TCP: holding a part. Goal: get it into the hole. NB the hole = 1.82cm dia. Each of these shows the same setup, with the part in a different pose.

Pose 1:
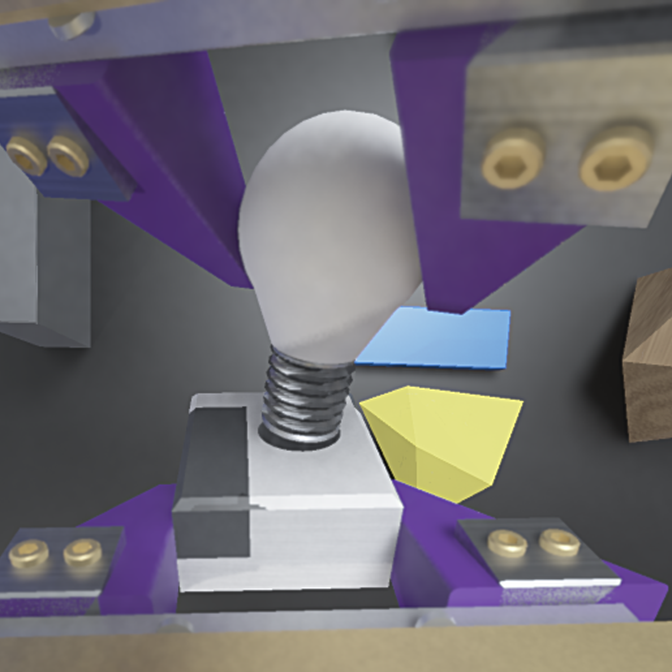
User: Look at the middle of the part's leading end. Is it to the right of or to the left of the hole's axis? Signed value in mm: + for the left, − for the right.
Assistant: -0.1
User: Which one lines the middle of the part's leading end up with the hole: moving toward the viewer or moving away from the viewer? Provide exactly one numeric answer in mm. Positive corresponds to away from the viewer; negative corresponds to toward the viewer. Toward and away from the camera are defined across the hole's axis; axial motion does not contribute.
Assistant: 4.2
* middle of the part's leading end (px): [300, 422]

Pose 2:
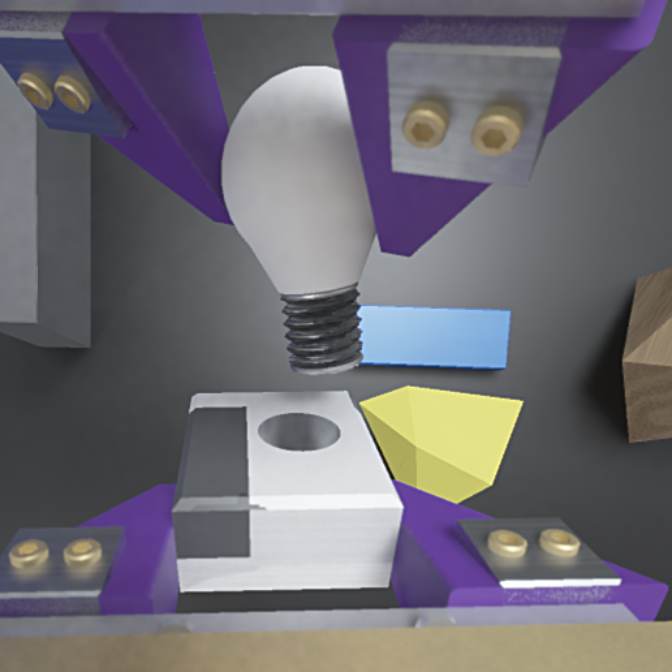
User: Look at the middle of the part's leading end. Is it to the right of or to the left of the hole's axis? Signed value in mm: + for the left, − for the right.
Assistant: -5.1
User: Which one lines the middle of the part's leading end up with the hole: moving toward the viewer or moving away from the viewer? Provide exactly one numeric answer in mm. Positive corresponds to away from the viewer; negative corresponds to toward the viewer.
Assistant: -11.0
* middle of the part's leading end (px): [326, 363]

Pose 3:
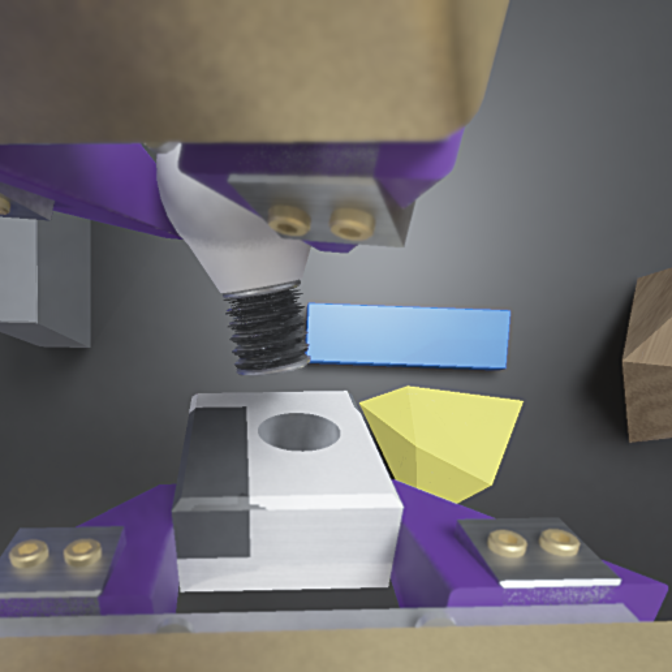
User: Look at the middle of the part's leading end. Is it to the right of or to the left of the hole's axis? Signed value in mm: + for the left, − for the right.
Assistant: 6.0
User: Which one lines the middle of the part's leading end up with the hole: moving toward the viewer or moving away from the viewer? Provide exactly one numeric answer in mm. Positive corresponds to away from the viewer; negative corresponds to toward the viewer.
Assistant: -6.1
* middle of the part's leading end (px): [273, 367]

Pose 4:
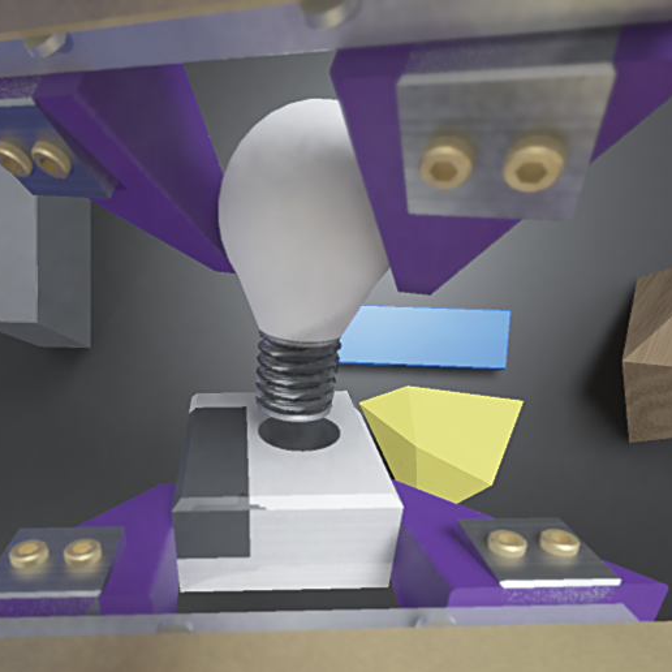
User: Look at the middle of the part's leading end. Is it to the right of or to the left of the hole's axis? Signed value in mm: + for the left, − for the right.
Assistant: 1.5
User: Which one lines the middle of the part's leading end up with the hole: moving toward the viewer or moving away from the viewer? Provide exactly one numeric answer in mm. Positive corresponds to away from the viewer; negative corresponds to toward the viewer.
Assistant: -0.9
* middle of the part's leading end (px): [293, 405]

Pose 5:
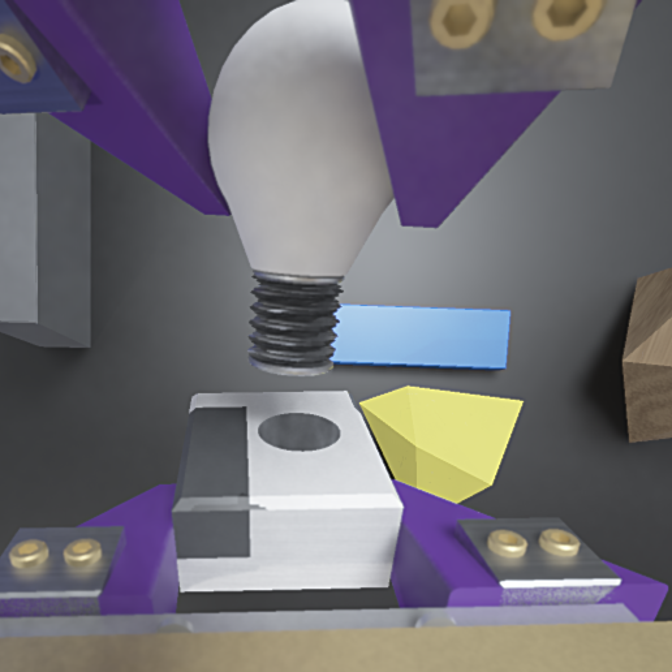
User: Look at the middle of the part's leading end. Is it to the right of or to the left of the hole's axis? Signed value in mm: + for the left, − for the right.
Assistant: 2.4
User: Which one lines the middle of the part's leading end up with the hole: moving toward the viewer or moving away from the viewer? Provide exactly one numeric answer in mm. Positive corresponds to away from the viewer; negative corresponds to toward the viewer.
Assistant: 5.8
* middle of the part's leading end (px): [290, 364]

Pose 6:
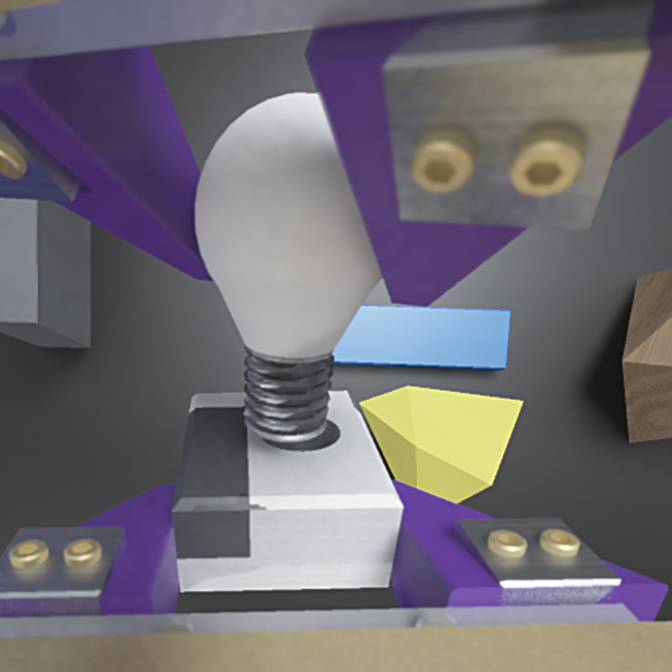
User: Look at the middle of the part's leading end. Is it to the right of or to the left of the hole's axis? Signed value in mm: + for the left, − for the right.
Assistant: 2.9
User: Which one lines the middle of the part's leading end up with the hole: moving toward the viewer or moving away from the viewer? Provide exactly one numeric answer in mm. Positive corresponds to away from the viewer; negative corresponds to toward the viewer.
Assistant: 7.9
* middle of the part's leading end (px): [285, 423]
